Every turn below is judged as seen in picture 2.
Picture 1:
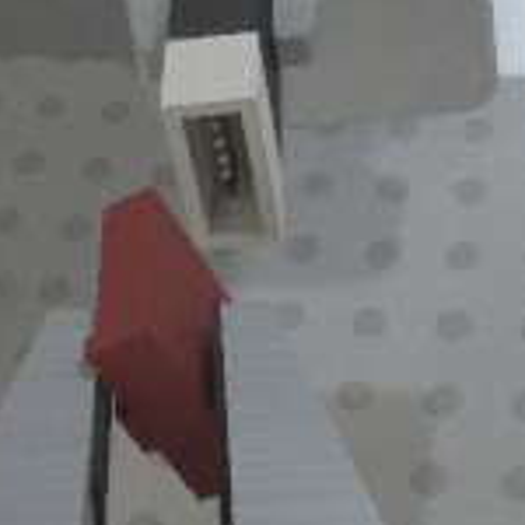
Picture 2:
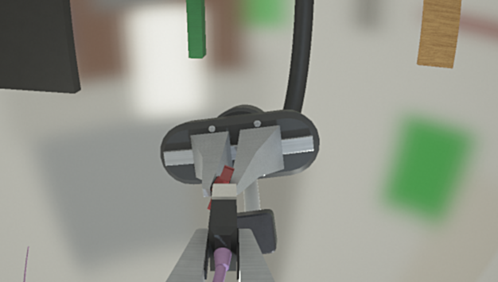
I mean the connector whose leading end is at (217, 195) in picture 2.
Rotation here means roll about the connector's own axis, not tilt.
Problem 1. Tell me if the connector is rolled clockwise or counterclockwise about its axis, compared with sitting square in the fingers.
clockwise
